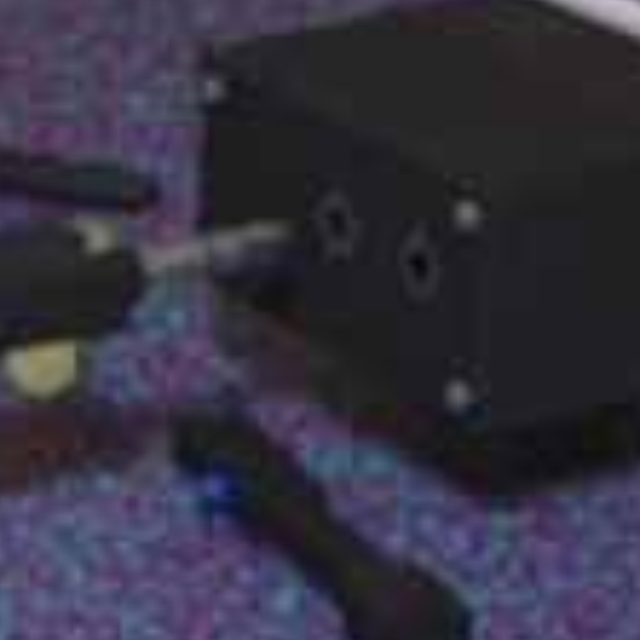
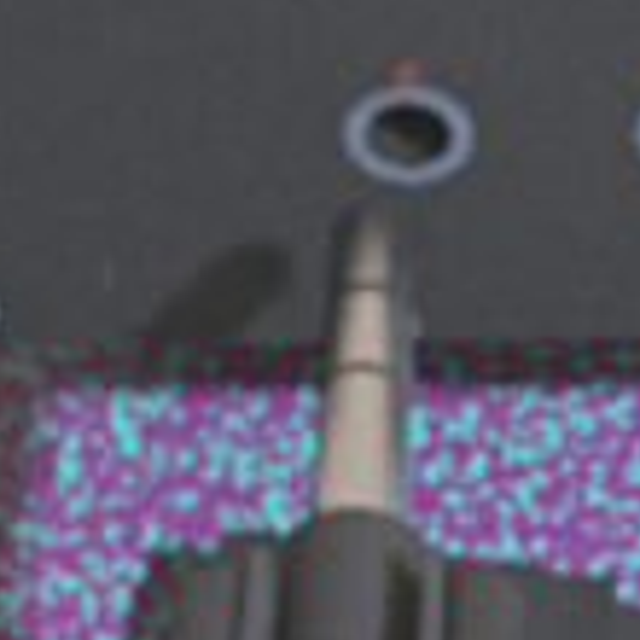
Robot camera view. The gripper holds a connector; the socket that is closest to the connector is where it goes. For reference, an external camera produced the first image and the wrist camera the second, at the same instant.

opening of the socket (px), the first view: [337, 224]
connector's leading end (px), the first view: [287, 236]
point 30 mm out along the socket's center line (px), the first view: [184, 260]
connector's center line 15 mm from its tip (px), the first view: [210, 254]
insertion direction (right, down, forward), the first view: [0.81, -0.24, 0.54]
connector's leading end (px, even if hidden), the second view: [375, 223]
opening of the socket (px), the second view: [408, 135]
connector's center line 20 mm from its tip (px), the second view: [362, 433]
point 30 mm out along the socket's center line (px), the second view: [393, 440]
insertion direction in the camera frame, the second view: [0.00, -0.65, 0.76]
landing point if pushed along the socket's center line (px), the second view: [380, 145]
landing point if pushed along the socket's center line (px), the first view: [329, 226]
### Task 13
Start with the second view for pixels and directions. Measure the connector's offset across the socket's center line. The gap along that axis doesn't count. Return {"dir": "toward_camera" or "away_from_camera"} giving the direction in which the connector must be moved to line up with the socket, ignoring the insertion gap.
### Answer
{"dir": "toward_camera"}
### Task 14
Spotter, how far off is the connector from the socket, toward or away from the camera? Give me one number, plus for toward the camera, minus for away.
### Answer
-1 mm
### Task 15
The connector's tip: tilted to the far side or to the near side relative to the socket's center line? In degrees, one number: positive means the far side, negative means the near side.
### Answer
0
